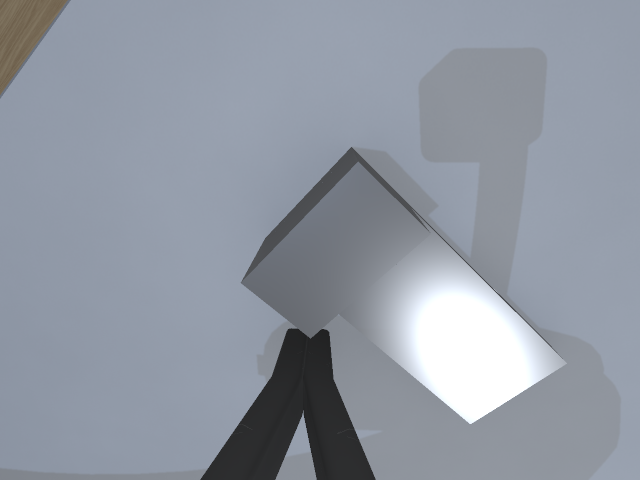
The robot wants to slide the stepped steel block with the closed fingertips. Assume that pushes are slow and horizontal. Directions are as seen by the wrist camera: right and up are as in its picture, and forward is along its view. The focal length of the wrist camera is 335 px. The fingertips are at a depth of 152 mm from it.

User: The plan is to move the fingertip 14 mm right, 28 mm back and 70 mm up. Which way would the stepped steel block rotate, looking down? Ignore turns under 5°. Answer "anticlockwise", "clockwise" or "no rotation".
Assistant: clockwise
